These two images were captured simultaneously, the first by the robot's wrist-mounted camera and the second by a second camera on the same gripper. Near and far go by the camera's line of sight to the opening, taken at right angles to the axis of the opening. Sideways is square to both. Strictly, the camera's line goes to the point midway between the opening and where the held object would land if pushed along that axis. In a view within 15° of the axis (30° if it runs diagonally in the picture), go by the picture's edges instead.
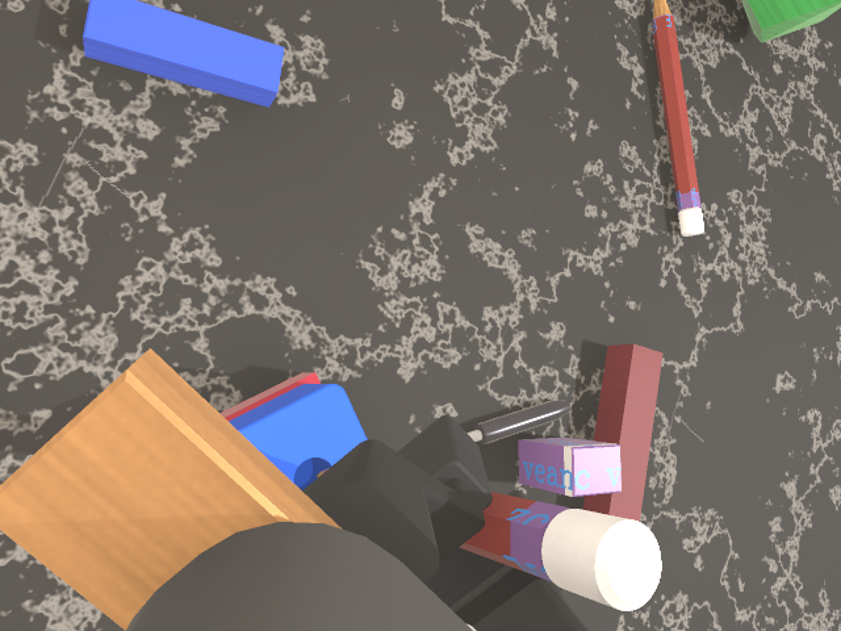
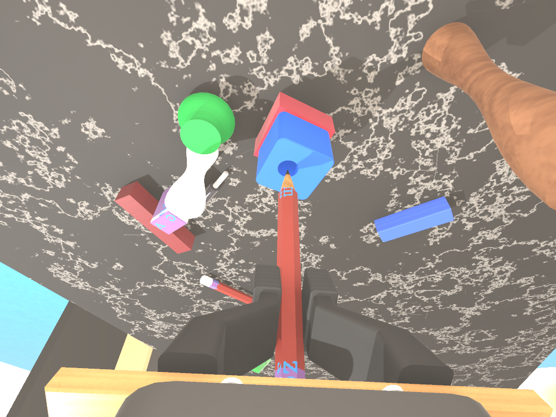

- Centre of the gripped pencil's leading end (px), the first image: [318, 475]
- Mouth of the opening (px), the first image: [314, 478]
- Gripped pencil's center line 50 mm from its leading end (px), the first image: [392, 496]
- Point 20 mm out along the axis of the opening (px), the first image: [337, 490]
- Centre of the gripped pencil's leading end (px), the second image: [287, 170]
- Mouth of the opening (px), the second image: [288, 168]
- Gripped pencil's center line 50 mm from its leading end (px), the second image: [288, 246]
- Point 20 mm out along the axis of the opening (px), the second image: [288, 193]
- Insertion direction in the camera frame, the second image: [0.02, -0.72, 0.70]
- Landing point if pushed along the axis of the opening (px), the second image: [287, 170]
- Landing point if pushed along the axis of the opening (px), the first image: [318, 475]
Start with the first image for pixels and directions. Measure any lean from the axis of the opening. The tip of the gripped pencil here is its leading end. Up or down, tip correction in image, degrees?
Up 2.7°
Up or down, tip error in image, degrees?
Down 2.7°
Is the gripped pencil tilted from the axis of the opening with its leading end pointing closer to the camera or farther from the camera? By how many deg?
Closer, 0.4 deg
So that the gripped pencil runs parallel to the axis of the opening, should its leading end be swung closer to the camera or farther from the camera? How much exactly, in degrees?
Farther, 0.4 deg
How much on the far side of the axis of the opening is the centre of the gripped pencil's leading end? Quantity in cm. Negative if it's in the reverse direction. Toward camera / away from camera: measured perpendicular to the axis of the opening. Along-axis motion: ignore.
+0.04
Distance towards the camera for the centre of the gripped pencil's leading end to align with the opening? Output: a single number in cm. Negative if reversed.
+0.04
